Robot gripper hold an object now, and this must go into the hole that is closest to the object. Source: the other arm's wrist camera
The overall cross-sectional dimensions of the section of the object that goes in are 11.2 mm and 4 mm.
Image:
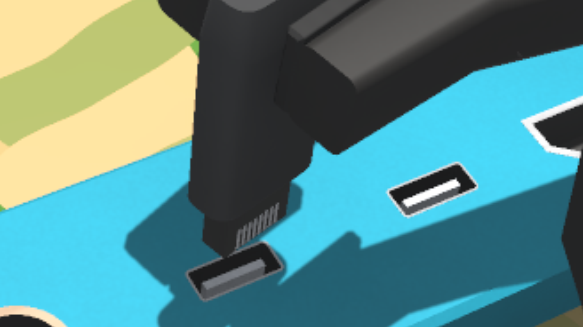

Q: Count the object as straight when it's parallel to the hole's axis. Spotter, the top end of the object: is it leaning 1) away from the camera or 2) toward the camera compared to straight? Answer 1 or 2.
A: 1

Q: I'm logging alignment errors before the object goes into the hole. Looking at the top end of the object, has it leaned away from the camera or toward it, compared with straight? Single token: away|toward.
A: away

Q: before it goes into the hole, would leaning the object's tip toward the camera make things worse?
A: yes

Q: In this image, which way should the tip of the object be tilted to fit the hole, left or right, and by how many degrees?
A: Left, 2 degrees

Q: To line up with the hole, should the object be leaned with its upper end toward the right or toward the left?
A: Its upper end should be leaned toward the right.

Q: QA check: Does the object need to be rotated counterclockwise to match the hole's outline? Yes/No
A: No
